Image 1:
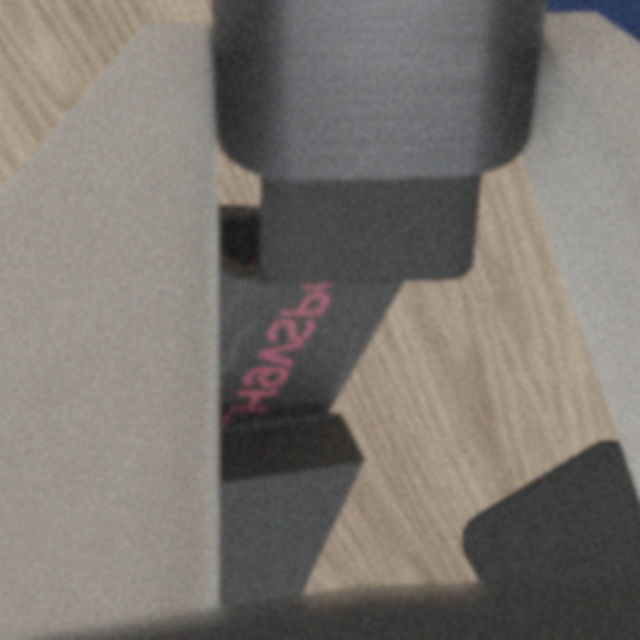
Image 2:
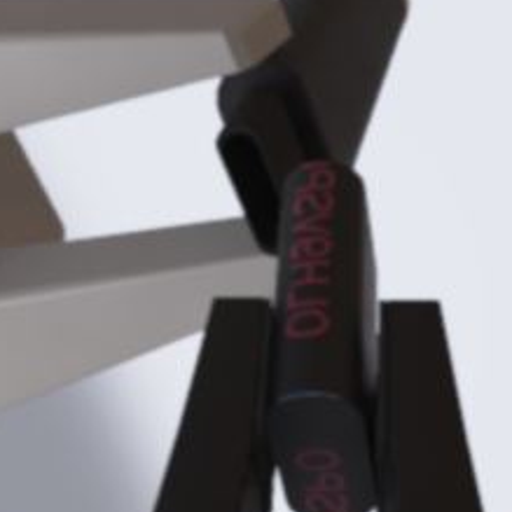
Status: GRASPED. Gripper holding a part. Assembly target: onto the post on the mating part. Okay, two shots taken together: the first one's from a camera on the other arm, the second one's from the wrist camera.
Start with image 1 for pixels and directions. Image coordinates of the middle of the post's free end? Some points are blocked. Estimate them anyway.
(367, 259)

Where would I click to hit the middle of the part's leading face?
(306, 242)

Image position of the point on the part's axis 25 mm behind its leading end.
(221, 405)

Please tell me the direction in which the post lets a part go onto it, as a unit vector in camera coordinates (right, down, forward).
[-0.01, -0.75, -0.66]

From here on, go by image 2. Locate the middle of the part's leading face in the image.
(331, 230)

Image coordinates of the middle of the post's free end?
(257, 192)

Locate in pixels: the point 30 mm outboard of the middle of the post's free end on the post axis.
(201, 303)

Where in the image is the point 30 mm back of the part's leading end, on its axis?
(324, 429)

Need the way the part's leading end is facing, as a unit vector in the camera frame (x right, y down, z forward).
[0.09, -0.74, 0.66]

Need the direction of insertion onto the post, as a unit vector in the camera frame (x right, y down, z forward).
[0.23, -0.48, 0.85]

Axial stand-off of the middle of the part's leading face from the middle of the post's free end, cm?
0.7 cm

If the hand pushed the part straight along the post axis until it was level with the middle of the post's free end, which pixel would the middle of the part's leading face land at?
(340, 205)

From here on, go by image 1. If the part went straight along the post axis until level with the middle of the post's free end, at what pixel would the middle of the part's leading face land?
(307, 185)

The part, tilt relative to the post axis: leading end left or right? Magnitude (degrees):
Right, 20°

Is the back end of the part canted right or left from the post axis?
Left

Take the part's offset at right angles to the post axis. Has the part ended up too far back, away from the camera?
Yes

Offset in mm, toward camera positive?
-9 mm

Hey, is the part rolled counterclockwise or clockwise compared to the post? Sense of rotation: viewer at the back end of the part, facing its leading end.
Clockwise

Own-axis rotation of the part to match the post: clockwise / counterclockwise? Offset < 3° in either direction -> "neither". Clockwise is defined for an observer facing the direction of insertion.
Counterclockwise

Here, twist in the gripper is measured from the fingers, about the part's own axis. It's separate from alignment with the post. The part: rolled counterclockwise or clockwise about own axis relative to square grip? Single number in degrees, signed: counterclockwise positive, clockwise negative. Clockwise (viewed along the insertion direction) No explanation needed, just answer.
+7

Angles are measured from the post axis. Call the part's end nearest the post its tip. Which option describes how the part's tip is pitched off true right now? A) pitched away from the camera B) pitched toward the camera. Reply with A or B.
A

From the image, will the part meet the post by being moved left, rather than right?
No

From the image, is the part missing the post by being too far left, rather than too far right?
Yes

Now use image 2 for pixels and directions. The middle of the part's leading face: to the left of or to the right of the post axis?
Right

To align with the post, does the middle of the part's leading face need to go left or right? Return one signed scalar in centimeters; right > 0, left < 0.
-1.0
